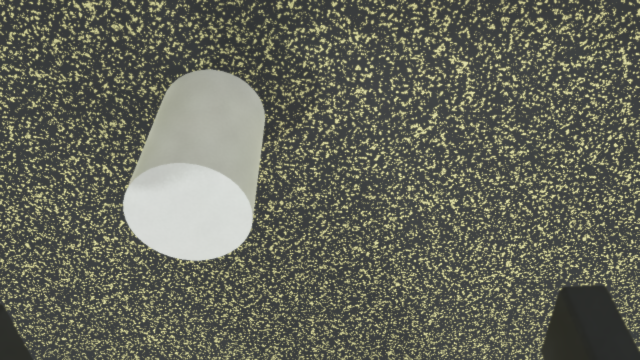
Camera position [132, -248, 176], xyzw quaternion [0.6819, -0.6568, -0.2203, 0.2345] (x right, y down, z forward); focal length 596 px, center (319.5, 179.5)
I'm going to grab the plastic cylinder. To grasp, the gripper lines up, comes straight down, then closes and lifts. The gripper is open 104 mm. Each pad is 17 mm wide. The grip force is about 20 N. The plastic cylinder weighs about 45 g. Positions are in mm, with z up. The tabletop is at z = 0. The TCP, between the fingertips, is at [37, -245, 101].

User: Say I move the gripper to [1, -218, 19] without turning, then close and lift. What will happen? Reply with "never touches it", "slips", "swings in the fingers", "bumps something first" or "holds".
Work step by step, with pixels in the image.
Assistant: Open fingertips: [63, 205] and [366, 195]
Their height above the table: 19 mm
Way in: clear.
The fingers overlap it by 33 mm from their tips.
They meet a corner or a slope.
That's too steep for friction to hold.
Answer: slips
